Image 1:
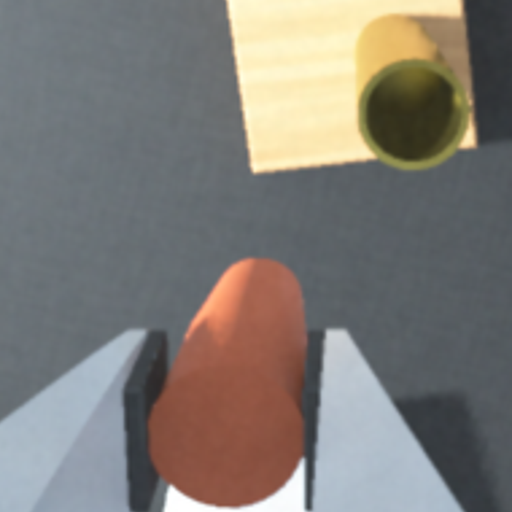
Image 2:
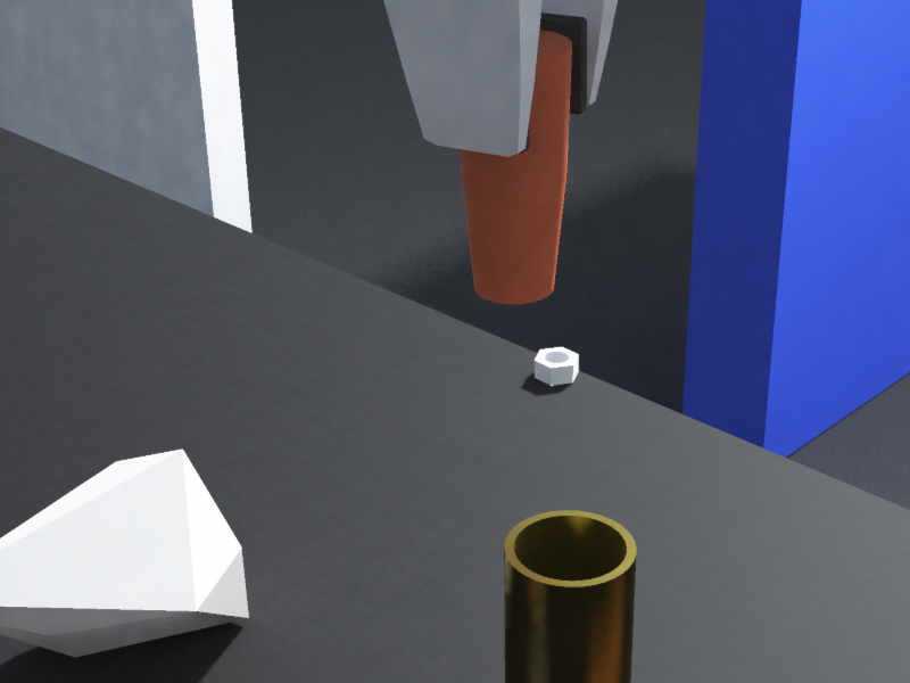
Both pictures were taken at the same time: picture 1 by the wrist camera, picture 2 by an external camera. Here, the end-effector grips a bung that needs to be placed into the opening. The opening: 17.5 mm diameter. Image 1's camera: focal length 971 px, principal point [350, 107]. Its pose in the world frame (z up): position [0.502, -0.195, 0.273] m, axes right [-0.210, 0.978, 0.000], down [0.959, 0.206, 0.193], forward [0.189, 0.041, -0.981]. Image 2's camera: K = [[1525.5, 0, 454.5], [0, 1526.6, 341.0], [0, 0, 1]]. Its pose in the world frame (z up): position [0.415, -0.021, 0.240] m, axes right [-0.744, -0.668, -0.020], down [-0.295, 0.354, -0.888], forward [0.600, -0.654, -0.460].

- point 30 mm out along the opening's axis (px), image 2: [573, 377]
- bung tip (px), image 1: [259, 298]
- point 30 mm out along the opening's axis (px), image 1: [426, 154]

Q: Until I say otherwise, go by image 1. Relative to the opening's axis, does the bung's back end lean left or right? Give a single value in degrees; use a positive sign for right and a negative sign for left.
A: 0
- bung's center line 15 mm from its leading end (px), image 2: [513, 203]
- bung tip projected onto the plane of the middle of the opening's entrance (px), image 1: [273, 238]

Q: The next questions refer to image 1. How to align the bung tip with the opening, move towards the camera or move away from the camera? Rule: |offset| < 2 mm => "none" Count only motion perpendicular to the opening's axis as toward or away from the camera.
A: towards

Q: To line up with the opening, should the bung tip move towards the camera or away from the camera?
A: towards
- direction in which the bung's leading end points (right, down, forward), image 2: [0.02, 0.89, 0.46]

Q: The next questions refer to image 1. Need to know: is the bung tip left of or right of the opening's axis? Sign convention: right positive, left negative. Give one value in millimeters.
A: -24.8

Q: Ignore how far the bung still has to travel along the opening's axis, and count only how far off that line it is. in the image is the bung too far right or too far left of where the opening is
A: too far left
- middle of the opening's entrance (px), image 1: [413, 114]
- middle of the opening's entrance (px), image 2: [570, 547]
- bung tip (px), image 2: [514, 286]
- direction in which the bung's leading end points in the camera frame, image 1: [0.00, -0.19, 0.98]
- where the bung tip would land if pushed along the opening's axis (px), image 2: [514, 436]

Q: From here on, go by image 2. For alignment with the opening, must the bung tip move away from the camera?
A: no

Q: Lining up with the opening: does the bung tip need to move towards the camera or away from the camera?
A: towards
